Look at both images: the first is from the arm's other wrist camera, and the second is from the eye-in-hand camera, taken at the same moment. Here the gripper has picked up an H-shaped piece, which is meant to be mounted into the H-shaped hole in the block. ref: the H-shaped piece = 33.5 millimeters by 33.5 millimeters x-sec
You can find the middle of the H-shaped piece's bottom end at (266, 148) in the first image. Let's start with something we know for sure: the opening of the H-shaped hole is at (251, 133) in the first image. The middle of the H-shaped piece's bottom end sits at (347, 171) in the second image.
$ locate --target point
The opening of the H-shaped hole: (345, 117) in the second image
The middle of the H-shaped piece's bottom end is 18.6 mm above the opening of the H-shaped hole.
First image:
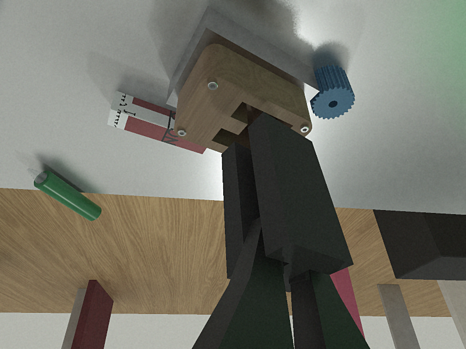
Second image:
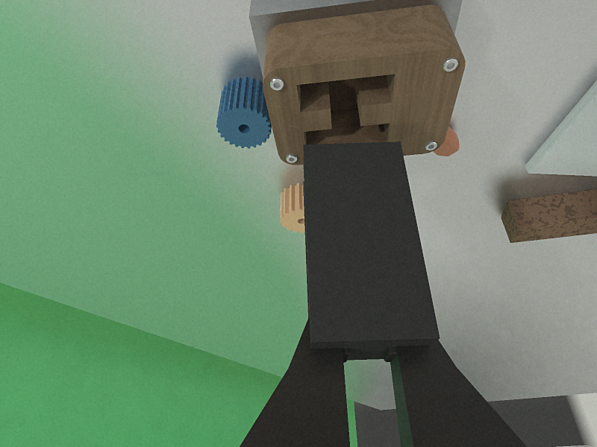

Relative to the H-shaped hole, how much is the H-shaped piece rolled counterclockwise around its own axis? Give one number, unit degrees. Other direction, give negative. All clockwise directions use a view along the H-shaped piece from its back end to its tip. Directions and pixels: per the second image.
-6
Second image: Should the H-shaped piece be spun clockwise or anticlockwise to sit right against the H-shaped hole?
anticlockwise
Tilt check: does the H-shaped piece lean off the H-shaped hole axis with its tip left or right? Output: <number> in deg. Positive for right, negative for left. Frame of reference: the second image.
0
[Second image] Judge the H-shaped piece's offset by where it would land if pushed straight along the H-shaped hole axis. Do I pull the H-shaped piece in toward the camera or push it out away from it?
Pull it in toward the camera, 10 mm.
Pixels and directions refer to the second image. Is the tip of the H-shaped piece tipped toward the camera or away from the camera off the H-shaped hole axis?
toward
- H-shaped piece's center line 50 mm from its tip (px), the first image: (282, 233)
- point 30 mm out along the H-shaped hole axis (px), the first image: (254, 175)
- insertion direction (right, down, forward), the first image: [-0.02, -0.81, 0.58]
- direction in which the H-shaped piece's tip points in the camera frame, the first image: [-0.06, -0.76, 0.65]
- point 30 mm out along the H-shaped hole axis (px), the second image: (352, 176)
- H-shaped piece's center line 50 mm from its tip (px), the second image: (360, 298)
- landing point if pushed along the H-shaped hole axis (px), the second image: (343, 137)
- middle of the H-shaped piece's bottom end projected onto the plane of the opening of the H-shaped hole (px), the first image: (263, 122)
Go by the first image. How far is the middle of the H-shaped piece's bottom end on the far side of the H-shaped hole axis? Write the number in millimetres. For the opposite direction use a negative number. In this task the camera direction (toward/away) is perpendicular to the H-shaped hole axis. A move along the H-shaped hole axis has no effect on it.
-7
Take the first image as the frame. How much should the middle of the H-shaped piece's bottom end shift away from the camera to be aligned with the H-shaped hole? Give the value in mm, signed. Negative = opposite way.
7
